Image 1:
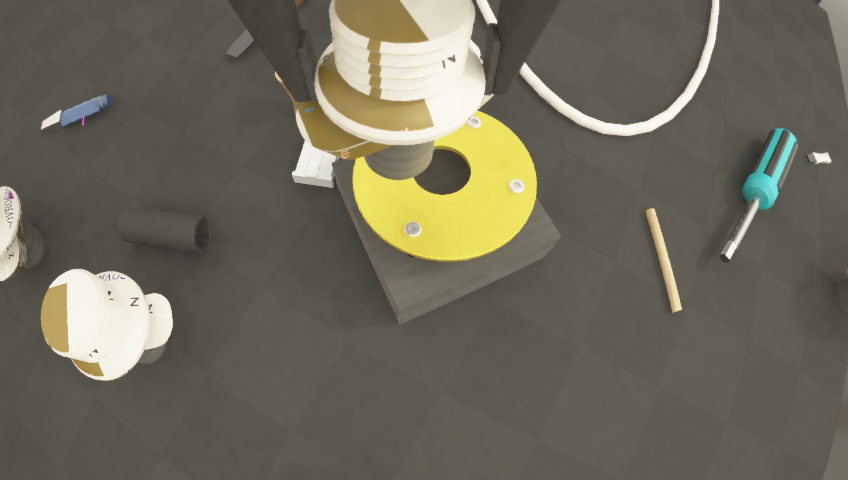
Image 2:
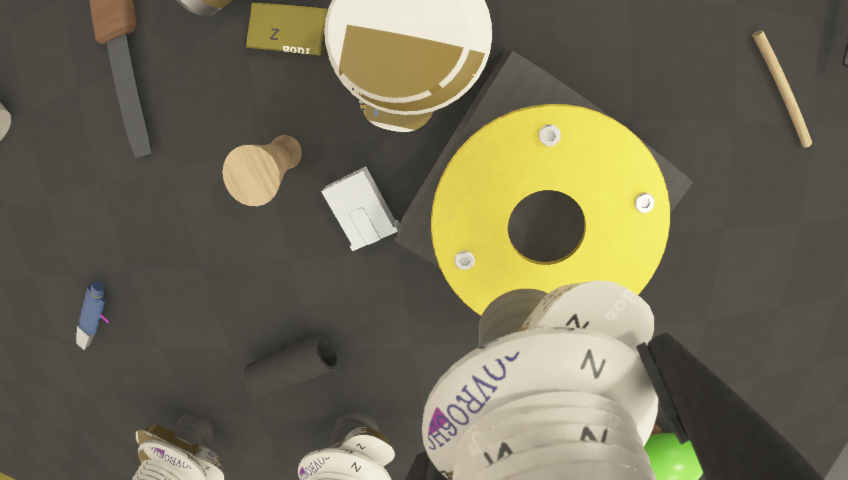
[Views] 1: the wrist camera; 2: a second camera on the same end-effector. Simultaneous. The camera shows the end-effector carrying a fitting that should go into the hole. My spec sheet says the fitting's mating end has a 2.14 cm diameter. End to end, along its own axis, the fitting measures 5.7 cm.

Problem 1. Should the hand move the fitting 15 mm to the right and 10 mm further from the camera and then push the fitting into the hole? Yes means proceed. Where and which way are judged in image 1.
No. Tilt the fitting's rear end 3° to the left, pivoting on its leading end. Then make that move, and guide it straight in.
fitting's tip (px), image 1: (398,152)
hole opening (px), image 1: (441,169)
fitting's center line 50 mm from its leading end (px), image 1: (401,25)
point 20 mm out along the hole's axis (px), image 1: (444,135)
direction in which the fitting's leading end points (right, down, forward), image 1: [-0.06, 0.39, 0.92]
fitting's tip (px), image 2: (522,326)
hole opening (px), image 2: (547,228)
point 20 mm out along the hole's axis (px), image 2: (557,259)
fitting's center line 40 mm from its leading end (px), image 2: (546,453)
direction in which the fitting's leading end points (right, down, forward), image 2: [0.08, -0.38, 0.92]
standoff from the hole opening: 23 mm
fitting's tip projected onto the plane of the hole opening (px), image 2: (517,281)
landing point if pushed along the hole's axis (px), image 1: (400,191)
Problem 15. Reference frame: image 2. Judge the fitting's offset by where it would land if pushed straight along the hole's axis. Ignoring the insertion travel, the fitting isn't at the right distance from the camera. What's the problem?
It's too far from the camera.
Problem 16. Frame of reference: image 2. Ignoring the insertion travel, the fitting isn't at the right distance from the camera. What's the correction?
Bring it closer to the camera.
